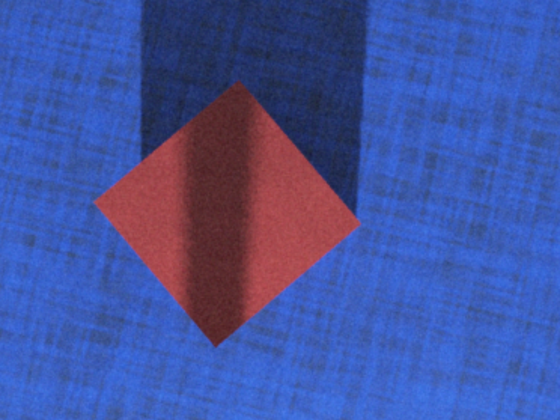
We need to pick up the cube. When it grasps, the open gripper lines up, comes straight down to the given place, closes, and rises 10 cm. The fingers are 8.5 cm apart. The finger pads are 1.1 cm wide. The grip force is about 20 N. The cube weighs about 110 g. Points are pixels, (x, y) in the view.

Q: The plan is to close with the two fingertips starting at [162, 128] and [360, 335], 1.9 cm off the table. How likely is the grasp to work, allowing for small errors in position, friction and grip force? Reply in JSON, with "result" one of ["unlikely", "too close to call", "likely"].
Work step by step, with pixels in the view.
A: Way in: clear.
The fingers overlap it by 3.0 cm from their tips.
Width at the pads: 4.9 cm
Once gripped, the pads press on it head-on.
Weight: about 110 g
Center of mass: [239, 213], 0.1 cm horizontally from the middle of where it's gripped
The pads can hold that.
Answer: {"result": "likely"}
